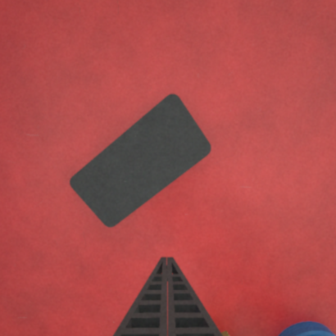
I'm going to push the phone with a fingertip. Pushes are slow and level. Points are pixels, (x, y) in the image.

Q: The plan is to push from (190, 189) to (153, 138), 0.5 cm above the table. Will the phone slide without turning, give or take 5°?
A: No

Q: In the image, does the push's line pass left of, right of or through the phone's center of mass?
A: Right of it

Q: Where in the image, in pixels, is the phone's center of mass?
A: (139, 165)
